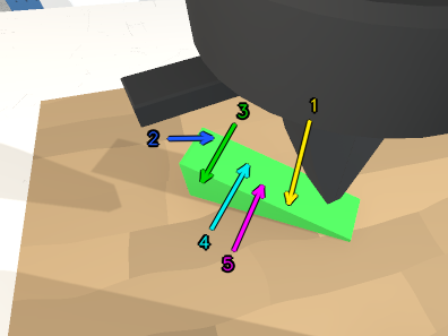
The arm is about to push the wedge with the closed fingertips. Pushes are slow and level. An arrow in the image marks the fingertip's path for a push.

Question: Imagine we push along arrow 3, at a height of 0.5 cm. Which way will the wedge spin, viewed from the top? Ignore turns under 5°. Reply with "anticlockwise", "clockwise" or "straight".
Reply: anticlockwise
